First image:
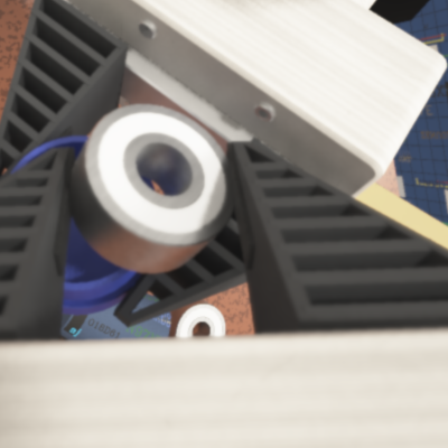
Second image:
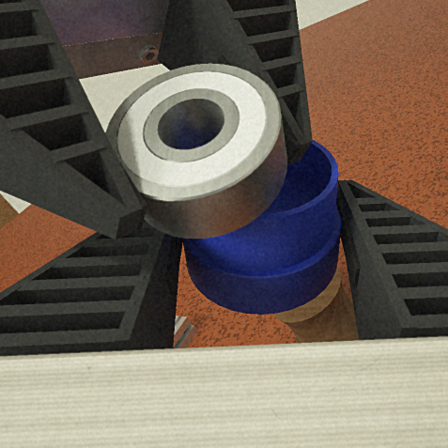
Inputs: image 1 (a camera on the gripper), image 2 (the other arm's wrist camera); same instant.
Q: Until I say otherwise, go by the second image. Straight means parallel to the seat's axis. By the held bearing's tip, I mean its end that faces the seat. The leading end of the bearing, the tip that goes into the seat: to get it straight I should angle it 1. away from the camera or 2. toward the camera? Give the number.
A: 2
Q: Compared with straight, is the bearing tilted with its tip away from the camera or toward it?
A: It's tilted with its tip away from the camera.
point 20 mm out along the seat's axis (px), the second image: (255,74)
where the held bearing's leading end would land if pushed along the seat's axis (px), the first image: (138,208)
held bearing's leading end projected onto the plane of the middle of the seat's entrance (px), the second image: (210,192)
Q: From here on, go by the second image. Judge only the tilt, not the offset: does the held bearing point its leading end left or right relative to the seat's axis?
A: right
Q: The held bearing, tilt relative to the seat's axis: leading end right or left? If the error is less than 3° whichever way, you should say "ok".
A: right
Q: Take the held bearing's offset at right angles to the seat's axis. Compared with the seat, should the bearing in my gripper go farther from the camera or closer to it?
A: It should go farther from the camera.
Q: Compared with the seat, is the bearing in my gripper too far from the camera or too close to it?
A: It's too close to the camera.
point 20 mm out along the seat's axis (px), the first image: (75,171)
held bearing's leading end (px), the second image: (207,167)
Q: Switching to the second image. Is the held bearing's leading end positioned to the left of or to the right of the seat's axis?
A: left
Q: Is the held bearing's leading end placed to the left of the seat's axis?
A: yes
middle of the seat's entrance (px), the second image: (258,167)
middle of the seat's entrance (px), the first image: (79,207)
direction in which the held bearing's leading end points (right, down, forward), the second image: [0.13, 0.59, 0.79]
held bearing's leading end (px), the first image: (140,199)
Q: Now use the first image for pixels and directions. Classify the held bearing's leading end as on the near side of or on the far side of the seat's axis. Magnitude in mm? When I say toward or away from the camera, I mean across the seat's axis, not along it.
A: 0.6 mm to the far side
